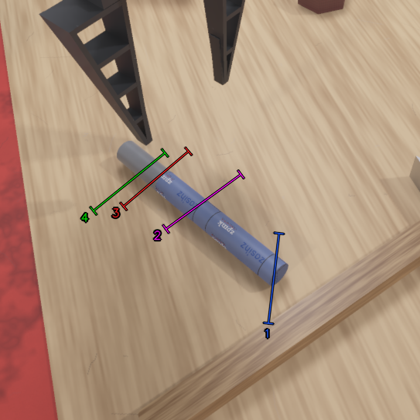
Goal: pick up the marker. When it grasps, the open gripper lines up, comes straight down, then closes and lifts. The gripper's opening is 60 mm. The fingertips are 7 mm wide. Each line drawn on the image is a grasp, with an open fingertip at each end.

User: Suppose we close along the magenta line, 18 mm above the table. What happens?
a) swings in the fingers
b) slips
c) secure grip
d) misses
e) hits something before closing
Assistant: d
